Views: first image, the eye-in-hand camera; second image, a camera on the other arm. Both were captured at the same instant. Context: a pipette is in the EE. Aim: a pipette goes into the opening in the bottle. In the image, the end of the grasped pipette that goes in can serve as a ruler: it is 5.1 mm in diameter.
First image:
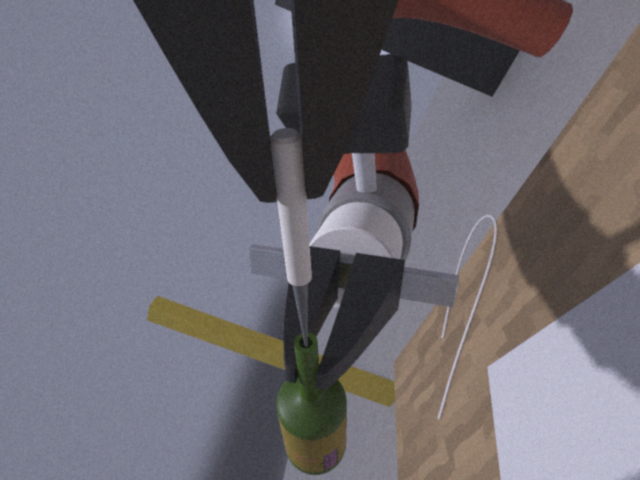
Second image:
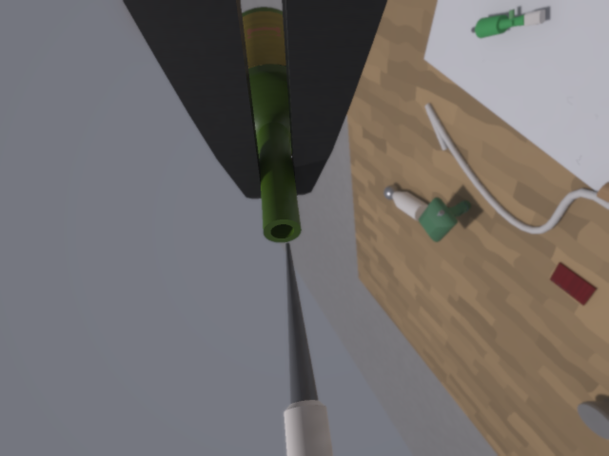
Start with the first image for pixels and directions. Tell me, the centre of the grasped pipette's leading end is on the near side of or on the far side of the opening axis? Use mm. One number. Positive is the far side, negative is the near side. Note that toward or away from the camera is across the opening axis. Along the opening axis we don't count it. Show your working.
The first image: tip at (306, 345), opening at (305, 342)
The second image: tip at (287, 243), opening at (282, 231)
Let g be the gap along the axis, d the offset away from the first image's camera, and s the offset to the right in the first image
s ≈ 0.0 mm
In the first image it looks -1.1 mm out along the axis: 0.59 g + 0.81 d = -1.1
In the second image it looks 3.0 mm out along the axis: 0.79 g - 0.57 d - 0.22 s = 3.0
Solving: g = 1.8 mm, d = -2.7 mm
Answer: -2.7

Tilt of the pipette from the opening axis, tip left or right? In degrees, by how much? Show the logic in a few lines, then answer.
Tip at (306, 345)
50 mm back along its center line: (296, 243)
If it were straight, that would be at (295, 242)
The difference has a component of 0.0 px right
At about 3.46 px/mm, that's 0.0 / 3.46 = 0.0 mm
Its rear end leans asin(0.0 / 50) = 0° that way
Answer: 0 degrees
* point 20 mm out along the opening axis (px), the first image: (302, 307)
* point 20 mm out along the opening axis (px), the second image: (289, 309)
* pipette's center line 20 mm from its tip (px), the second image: (296, 323)
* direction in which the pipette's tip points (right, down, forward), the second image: [-0.12, -0.79, 0.60]
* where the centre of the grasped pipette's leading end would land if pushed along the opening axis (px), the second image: (286, 237)
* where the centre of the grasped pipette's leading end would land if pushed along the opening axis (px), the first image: (306, 348)
